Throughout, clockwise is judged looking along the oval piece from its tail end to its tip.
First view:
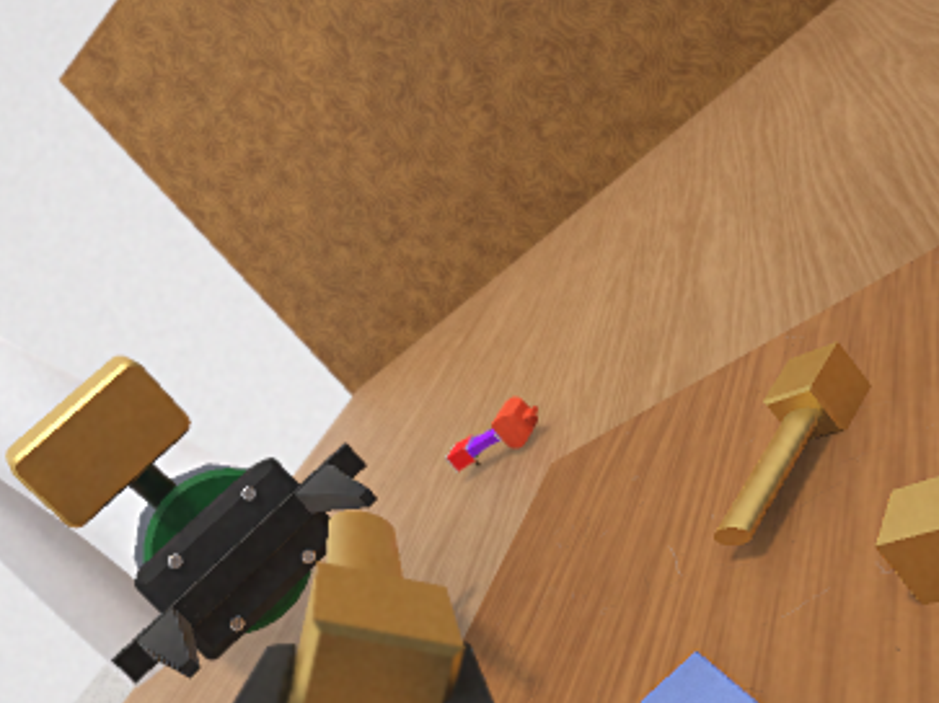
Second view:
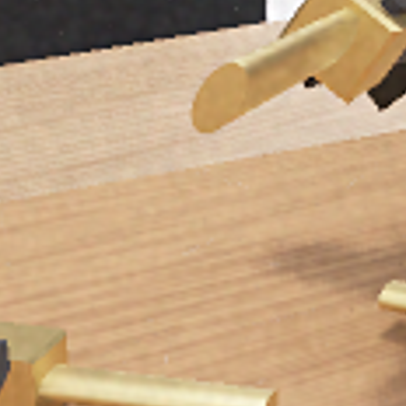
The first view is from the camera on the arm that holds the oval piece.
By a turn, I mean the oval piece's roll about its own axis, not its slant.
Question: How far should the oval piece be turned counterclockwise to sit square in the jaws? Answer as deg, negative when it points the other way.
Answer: 14.1

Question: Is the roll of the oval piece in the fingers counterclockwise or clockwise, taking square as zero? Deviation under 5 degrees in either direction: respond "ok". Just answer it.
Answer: clockwise
